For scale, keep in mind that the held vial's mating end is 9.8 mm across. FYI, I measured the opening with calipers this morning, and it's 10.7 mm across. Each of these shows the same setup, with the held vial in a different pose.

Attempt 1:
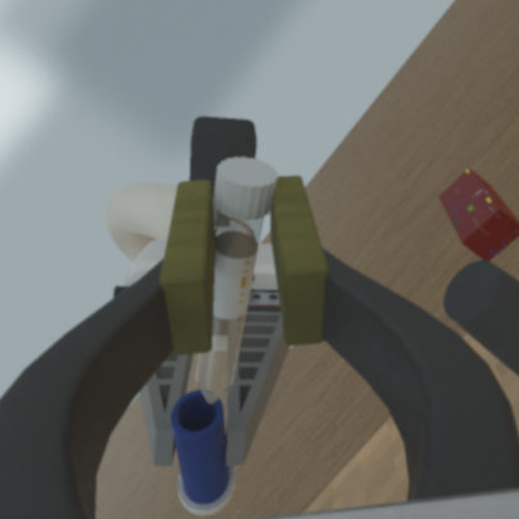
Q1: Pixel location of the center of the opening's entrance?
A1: [197, 412]
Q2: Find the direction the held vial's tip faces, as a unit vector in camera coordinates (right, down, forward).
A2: [-0.17, 0.88, 0.44]
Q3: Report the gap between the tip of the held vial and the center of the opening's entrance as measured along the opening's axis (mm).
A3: 4.3 mm

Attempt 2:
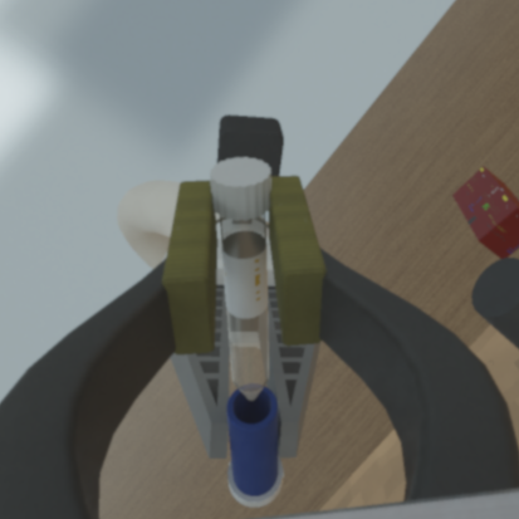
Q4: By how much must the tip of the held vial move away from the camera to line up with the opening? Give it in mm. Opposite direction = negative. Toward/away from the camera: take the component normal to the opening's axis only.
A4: 0.0
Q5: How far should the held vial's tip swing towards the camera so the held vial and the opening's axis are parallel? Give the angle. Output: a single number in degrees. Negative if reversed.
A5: 0
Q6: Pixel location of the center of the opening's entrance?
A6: [252, 405]
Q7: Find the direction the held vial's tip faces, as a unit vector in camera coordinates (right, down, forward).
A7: [0.01, 0.88, 0.47]
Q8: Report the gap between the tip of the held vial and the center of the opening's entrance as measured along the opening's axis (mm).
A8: 3.9 mm

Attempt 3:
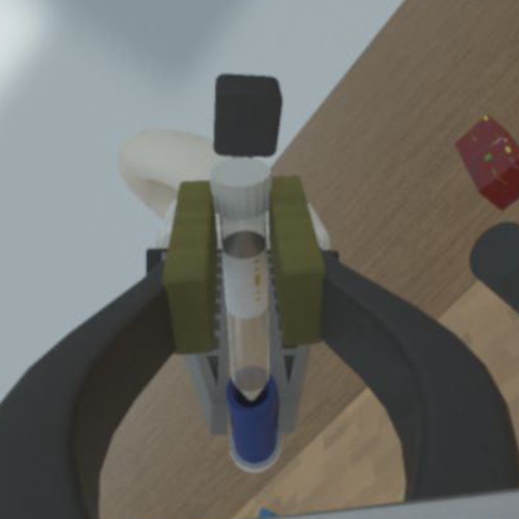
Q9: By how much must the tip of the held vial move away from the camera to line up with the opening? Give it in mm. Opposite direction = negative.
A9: 4.0
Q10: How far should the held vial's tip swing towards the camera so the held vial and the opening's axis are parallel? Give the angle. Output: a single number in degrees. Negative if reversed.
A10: -8
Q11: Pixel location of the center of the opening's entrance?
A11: [250, 388]
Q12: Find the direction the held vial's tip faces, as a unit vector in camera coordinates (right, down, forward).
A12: [0.01, 0.88, 0.47]
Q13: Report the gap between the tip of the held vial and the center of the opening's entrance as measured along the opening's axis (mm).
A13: 3.5 mm

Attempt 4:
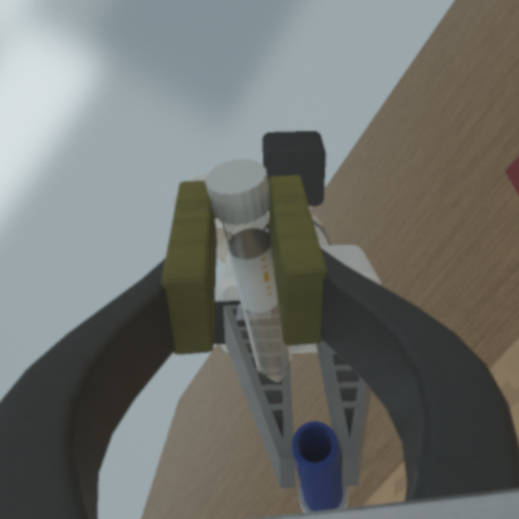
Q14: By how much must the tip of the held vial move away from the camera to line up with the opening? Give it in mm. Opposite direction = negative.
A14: -5.5
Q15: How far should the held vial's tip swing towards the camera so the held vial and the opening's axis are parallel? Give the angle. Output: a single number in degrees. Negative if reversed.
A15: 1
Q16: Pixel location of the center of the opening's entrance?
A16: [314, 443]
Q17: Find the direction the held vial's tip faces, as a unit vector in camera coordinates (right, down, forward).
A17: [0.12, 0.83, 0.54]
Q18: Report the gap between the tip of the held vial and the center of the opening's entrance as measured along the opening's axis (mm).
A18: 28.9 mm

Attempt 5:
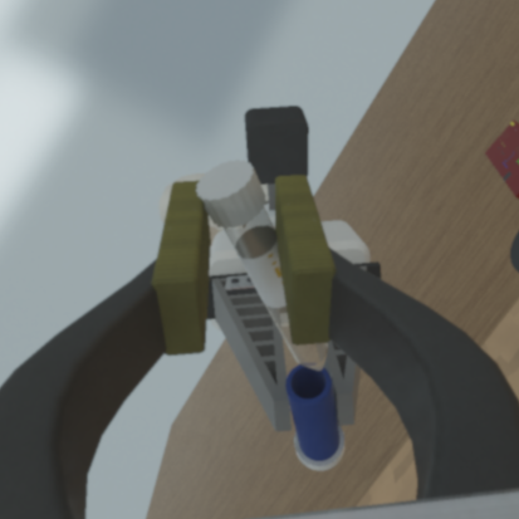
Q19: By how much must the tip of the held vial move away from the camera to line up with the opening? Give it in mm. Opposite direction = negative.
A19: 4.1
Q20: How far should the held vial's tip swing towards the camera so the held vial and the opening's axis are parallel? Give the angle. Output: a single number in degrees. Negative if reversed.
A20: 3
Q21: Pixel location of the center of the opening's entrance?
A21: [308, 382]
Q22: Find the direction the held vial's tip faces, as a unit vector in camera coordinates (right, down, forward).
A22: [0.32, 0.78, 0.54]
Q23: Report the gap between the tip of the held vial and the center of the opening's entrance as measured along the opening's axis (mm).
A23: 12.5 mm

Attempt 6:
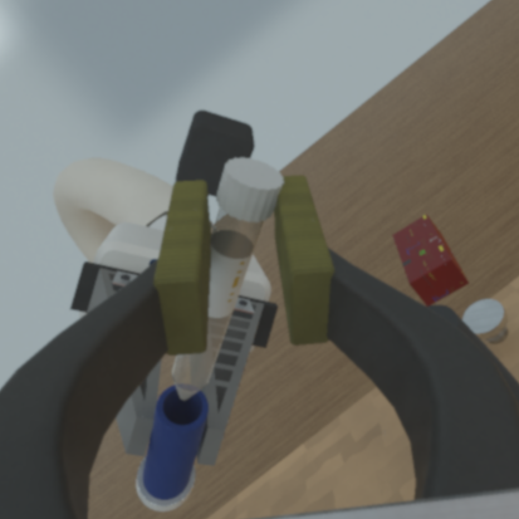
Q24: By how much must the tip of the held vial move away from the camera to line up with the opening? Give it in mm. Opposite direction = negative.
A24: -0.3
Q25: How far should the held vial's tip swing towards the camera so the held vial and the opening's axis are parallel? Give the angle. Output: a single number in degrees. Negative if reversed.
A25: 0
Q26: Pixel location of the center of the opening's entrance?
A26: [182, 405]
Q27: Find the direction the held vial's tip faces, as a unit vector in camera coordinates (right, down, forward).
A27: [-0.29, 0.86, 0.43]
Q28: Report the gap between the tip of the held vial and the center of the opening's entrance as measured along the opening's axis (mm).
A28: 3.8 mm

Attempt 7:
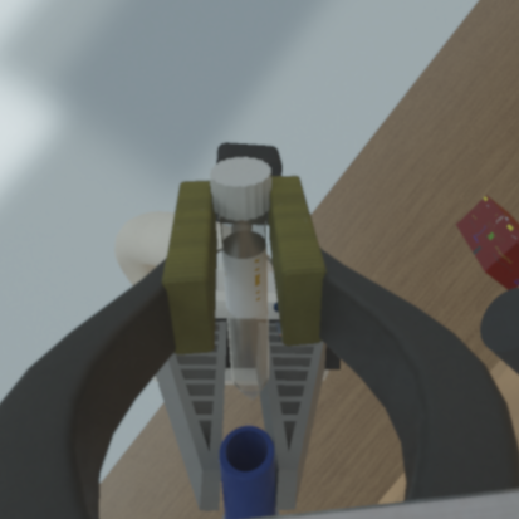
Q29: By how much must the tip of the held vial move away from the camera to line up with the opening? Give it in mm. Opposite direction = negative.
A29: -11.2
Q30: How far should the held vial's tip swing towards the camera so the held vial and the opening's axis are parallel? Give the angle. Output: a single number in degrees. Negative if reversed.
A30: 4
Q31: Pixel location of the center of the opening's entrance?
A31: [246, 450]
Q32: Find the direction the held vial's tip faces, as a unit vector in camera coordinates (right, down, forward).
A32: [0.01, 0.88, 0.47]
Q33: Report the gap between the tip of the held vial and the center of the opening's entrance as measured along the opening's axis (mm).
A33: 5.4 mm

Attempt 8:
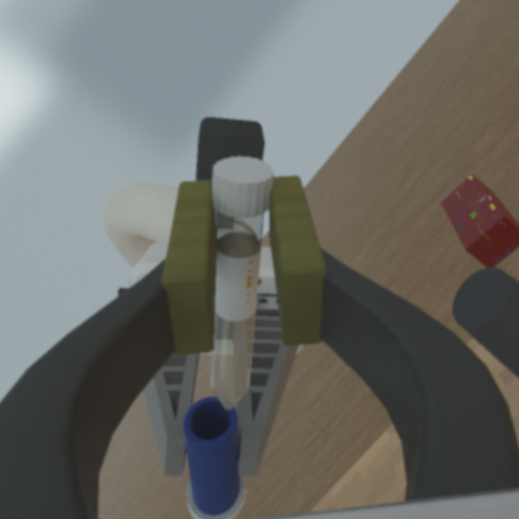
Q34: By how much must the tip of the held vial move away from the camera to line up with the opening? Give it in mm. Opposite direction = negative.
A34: -1.8
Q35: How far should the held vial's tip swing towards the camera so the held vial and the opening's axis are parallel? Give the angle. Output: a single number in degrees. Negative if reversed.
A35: -2
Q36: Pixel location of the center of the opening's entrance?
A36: [210, 419]
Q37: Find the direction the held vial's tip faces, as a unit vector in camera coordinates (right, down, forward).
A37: [-0.09, 0.90, 0.42]
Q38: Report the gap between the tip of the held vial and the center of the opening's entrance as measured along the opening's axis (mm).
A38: 2.1 mm
